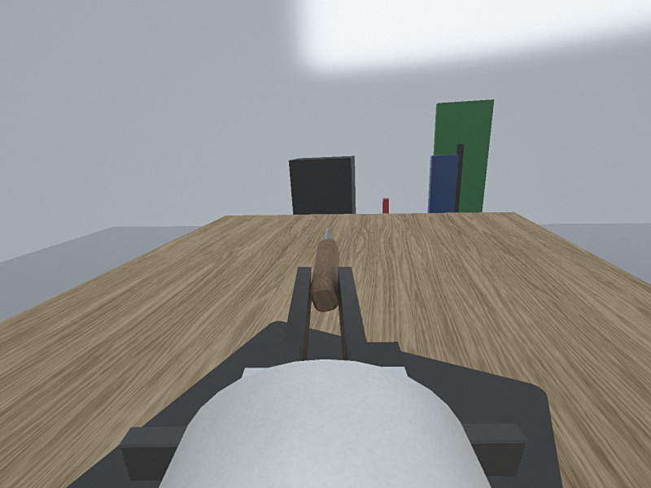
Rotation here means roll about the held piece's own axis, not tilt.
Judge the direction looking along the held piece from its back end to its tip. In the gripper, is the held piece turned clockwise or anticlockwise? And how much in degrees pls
anticlockwise, 19°

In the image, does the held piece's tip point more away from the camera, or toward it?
away

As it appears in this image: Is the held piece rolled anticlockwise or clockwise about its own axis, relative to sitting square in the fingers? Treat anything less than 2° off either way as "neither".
anticlockwise
